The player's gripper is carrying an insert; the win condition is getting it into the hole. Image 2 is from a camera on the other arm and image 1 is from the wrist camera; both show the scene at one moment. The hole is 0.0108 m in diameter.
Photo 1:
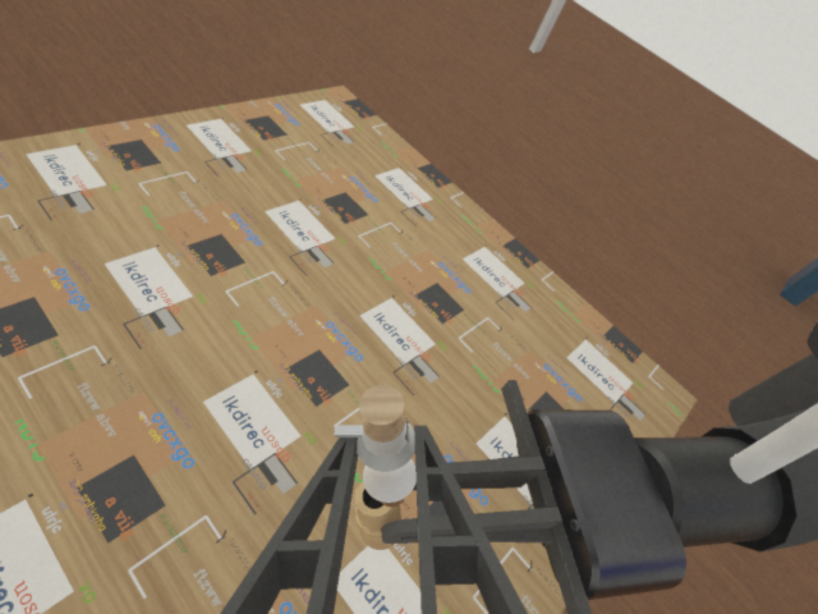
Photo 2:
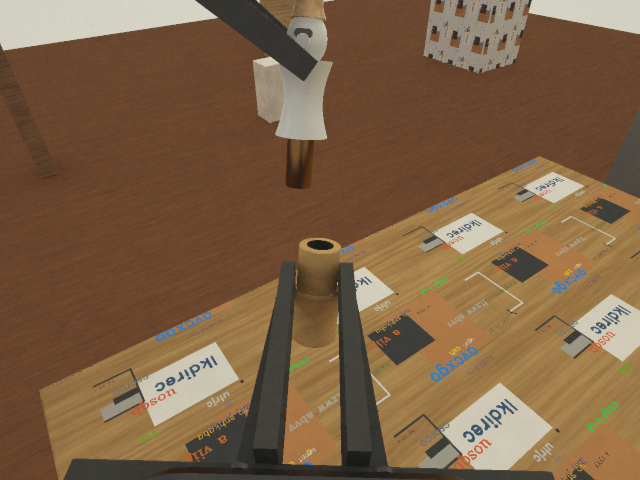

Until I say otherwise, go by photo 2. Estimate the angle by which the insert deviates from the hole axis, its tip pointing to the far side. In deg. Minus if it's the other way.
0
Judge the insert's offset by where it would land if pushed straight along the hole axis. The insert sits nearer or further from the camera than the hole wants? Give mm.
Nearer, 6.8 mm.
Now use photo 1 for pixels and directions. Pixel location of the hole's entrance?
(375, 495)
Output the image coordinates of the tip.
(392, 494)
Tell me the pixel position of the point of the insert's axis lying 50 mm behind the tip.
(384, 428)
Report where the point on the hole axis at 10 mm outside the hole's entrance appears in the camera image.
(373, 486)
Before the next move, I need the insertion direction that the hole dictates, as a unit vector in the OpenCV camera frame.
[0.02, 0.66, 0.75]
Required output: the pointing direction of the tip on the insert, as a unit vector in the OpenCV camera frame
[0.02, 0.66, 0.75]
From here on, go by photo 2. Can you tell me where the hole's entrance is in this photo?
(320, 244)
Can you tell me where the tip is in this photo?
(298, 185)
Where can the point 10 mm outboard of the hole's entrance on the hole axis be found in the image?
(322, 221)
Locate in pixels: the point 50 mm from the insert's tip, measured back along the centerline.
(307, 31)
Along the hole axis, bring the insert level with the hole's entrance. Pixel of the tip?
(294, 249)
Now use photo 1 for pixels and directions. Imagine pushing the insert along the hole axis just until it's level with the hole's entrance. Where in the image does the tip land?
(394, 517)
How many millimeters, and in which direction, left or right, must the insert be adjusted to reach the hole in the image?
6.4 mm, left
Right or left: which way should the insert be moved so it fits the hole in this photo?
left
